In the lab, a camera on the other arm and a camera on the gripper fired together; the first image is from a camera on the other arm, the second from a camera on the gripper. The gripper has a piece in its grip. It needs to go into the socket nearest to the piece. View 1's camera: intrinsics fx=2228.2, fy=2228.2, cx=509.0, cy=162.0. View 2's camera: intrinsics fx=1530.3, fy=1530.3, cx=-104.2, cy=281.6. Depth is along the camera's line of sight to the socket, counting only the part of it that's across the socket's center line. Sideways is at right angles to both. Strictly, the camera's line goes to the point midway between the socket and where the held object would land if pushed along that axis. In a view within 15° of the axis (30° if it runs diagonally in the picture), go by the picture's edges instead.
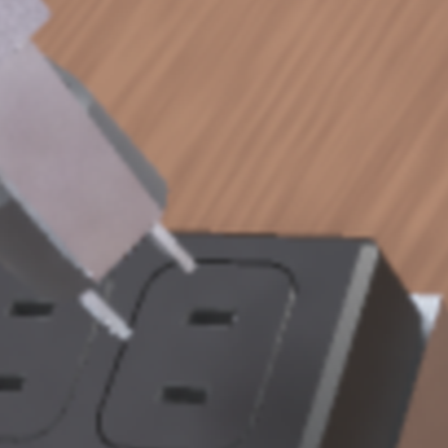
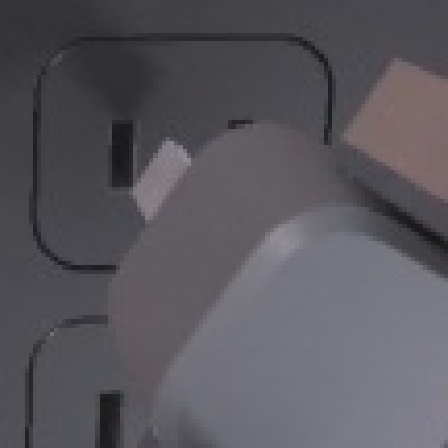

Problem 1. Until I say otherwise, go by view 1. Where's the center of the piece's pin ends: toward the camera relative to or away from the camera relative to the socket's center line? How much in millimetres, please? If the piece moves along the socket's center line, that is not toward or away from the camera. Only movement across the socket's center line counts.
1.1 mm away
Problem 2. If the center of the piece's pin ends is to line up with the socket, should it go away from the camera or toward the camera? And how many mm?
1.1 mm toward
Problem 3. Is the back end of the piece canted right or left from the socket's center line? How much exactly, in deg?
2° left
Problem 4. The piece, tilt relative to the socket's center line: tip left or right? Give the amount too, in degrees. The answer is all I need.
2° right
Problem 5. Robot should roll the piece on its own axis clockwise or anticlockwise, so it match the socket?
anticlockwise
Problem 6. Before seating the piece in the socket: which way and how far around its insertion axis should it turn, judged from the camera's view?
counterclockwise 31°
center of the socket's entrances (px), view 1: [196, 354]
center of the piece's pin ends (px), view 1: [149, 294]
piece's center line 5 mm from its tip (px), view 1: [131, 274]
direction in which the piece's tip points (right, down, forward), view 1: [0.38, 0.58, 0.73]
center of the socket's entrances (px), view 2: [181, 155]
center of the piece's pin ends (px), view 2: [208, 198]
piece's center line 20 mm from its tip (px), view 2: [263, 277]
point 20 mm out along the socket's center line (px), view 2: [232, 206]
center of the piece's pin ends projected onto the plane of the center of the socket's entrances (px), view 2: [172, 161]
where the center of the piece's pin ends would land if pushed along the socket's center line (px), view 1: [194, 348]
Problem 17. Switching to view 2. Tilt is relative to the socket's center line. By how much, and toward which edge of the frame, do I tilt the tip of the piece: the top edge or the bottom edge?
4° toward the bottom edge
